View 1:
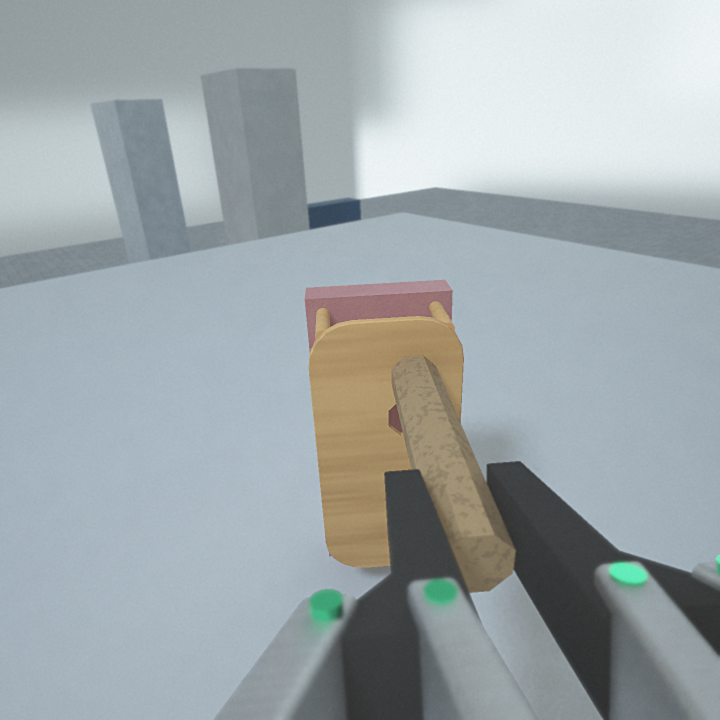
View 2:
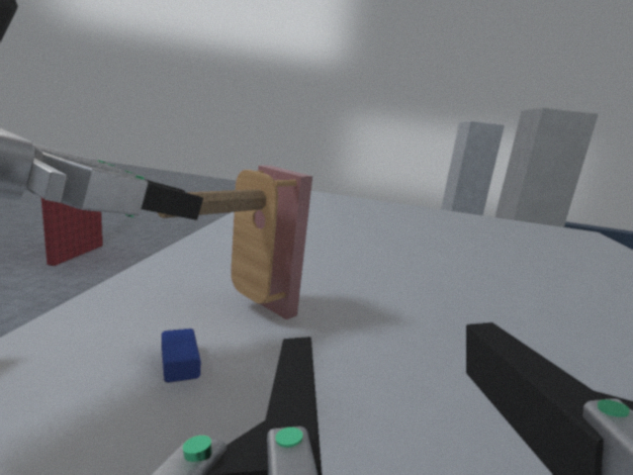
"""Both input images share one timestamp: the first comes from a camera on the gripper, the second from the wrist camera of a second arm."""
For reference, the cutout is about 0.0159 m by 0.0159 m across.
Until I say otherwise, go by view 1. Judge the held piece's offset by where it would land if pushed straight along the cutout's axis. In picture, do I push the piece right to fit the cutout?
No
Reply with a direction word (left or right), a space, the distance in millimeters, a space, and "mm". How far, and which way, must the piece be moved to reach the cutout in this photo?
left 5.2 mm
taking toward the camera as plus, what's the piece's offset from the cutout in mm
+16.5 mm
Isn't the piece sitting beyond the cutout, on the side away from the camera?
No
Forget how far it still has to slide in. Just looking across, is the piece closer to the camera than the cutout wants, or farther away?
closer
